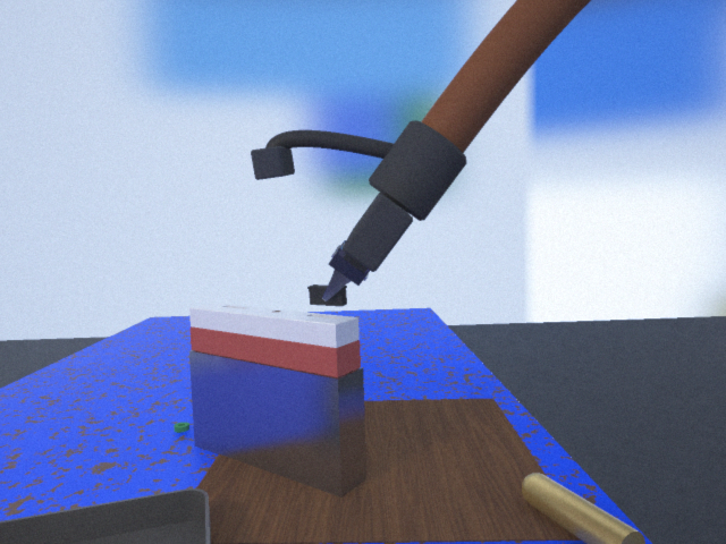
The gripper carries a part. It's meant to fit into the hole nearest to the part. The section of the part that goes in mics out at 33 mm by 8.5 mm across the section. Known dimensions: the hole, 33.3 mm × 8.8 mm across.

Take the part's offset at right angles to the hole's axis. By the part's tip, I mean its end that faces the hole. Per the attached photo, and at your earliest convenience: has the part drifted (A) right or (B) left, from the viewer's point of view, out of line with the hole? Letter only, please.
A
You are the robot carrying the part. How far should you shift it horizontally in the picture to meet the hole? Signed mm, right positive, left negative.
-4.5 mm
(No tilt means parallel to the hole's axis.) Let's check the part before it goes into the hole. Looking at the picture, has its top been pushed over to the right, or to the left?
Left
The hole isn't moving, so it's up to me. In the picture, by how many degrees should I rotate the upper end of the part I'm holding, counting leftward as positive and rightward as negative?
-2.8°
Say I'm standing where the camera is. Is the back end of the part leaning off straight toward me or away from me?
Toward
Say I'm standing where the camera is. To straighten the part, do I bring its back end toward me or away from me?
Away
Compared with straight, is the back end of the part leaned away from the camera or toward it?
Toward the camera
